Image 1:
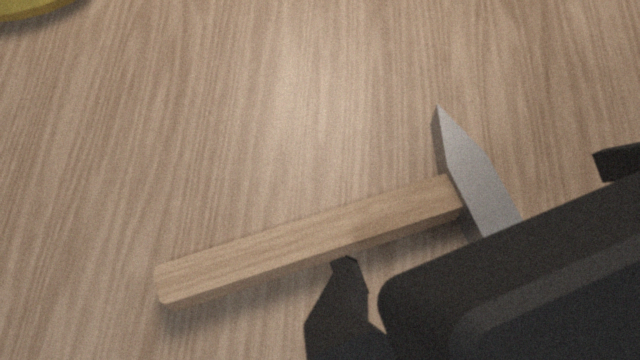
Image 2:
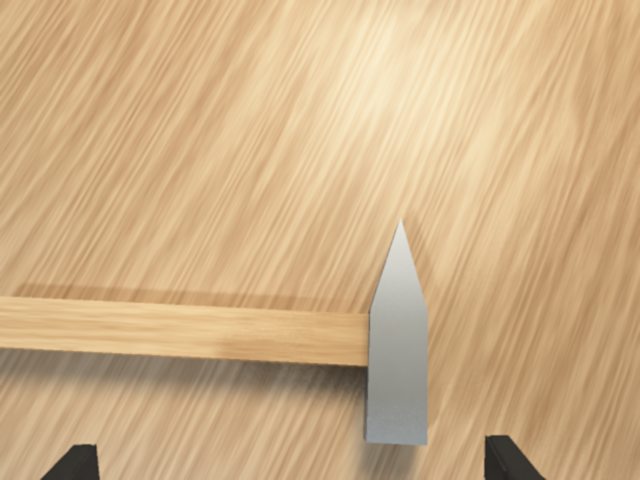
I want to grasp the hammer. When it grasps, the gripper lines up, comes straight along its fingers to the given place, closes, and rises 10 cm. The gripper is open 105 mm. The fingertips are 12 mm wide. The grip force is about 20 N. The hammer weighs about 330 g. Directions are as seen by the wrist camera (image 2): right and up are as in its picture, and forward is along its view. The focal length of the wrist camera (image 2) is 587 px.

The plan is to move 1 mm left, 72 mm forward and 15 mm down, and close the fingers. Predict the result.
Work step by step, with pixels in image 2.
Open fingertips: (165, 432) and (430, 426)
Their height above the table: 15 mm
Way in: clear.
The fingers overlap it by 10 mm from their tips.
They only catch its edge, so the first finger pushes it aside.
Answer: A finger catches its edge, and pushes it aside.

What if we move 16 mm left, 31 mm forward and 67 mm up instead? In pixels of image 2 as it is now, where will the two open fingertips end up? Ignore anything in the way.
(86, 221) and (409, 214)
